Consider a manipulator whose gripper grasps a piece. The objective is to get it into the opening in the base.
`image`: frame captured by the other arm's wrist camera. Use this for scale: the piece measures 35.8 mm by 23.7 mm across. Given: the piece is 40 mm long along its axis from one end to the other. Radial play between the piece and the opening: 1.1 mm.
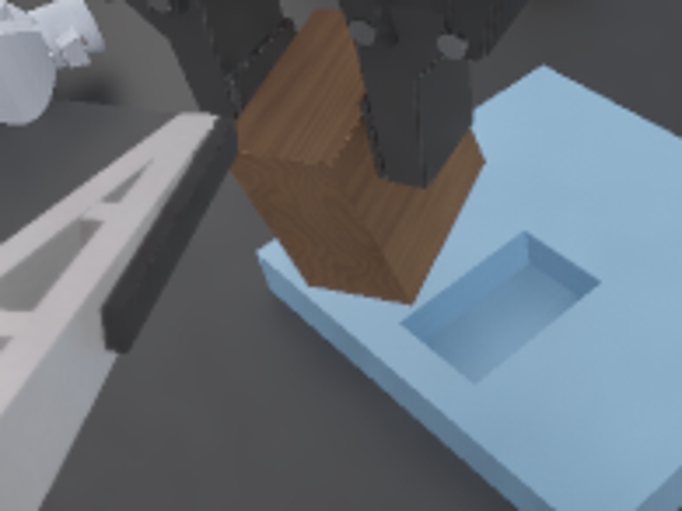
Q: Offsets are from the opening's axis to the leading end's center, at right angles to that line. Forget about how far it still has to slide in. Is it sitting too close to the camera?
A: Yes
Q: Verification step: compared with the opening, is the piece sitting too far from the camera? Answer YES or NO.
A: NO
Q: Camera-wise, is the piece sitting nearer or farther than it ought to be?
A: nearer
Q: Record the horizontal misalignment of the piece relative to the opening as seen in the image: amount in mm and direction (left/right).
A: 17.0 mm left
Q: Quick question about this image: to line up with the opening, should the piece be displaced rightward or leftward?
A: It should be displaced rightward.
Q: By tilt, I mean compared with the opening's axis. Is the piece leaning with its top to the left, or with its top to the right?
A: Top to the left
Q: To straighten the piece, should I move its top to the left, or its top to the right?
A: Top to the right
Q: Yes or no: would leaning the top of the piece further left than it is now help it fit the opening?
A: no
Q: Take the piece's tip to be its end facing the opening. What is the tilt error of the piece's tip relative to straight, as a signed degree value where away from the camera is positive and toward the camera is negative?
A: +5°
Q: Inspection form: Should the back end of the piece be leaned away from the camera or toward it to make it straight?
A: The back end should be leaned 5° away from the camera.
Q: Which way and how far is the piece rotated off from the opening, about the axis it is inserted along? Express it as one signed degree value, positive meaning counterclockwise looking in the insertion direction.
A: +24°
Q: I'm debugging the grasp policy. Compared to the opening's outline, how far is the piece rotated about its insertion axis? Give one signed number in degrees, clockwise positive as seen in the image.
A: -24°
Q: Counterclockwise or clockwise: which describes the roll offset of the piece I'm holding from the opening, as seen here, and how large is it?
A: Counterclockwise, 24°.
